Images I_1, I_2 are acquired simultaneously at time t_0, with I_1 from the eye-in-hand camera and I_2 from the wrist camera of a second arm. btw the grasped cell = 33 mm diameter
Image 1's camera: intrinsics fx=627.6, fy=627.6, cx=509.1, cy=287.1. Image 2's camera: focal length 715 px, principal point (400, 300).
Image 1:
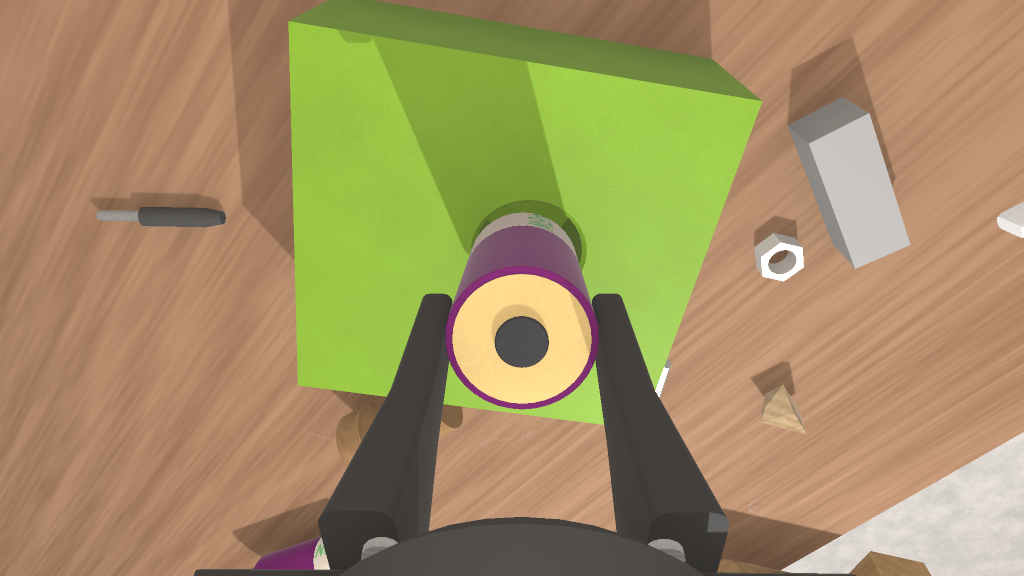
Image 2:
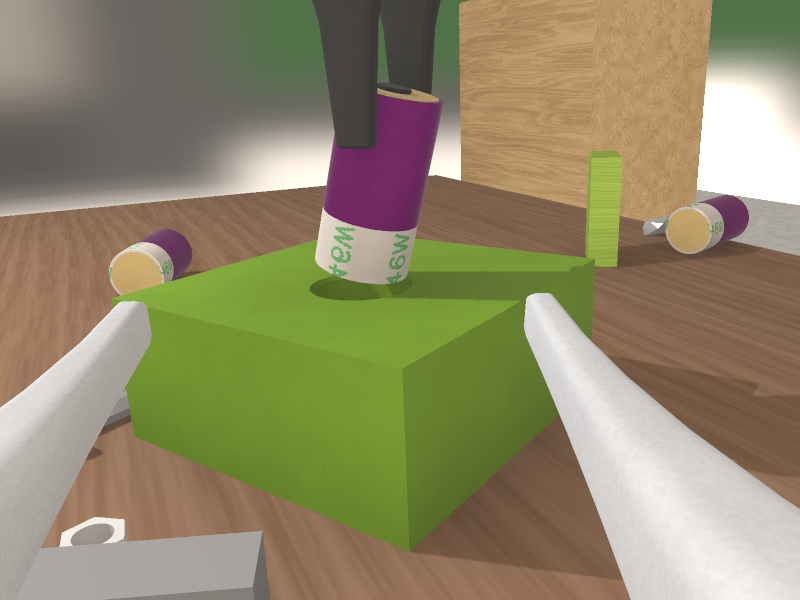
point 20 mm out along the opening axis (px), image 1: (529, 287)
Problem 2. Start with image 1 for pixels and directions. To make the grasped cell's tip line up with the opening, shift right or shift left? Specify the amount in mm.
right, 1.8 mm
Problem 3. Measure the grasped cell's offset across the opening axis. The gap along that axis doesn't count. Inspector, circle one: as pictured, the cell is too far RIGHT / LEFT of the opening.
Left
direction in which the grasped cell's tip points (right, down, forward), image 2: [-0.19, 0.90, 0.39]
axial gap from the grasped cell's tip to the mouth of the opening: 6.6 mm
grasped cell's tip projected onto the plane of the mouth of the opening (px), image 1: (523, 255)
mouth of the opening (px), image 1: (528, 253)
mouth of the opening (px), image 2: (361, 285)
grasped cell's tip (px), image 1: (523, 265)
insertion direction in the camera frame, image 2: [0.04, 0.96, 0.29]
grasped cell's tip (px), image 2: (361, 265)
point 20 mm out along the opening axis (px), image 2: (358, 229)
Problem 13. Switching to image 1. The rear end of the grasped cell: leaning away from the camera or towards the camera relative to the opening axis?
towards
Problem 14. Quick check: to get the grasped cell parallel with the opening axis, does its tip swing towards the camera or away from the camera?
towards
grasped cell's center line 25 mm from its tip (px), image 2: (373, 198)
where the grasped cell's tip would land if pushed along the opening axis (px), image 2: (362, 284)
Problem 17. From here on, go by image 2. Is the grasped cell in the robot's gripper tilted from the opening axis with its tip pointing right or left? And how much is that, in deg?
left, 13 deg
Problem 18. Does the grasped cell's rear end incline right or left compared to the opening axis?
right
